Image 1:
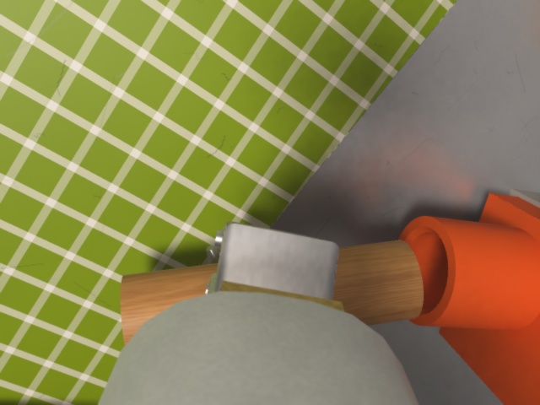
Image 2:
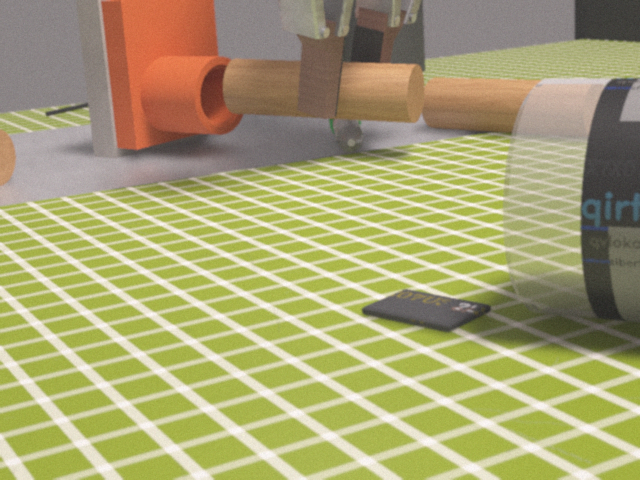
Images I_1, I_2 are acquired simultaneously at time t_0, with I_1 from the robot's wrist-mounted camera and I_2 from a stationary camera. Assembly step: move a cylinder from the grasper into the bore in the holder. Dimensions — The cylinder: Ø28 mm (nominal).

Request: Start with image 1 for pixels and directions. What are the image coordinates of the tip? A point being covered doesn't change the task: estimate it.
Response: (405, 279)
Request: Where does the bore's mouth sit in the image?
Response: (420, 270)
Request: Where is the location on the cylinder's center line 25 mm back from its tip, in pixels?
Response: (338, 288)
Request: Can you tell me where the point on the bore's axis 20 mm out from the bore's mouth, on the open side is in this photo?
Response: (372, 265)
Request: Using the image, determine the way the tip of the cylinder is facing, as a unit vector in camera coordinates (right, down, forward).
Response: [0.98, -0.11, 0.15]
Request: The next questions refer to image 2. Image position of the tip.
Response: (235, 86)
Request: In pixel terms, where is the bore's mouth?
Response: (221, 95)
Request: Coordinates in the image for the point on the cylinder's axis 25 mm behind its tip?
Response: (279, 88)
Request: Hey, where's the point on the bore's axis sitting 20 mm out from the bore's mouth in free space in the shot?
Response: (251, 96)
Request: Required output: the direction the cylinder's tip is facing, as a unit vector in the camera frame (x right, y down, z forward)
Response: [-0.93, -0.09, 0.37]
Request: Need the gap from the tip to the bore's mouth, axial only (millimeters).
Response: 8
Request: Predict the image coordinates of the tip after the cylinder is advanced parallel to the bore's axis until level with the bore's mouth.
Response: (223, 85)
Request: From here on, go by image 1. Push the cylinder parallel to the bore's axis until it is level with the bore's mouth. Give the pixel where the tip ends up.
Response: (426, 280)
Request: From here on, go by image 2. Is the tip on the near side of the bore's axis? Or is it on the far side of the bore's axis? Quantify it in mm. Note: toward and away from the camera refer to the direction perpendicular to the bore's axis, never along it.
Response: 1 mm to the far side
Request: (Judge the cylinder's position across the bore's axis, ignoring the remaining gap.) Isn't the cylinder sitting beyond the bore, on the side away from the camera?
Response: Yes
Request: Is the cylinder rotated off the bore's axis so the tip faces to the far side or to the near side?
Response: Near side
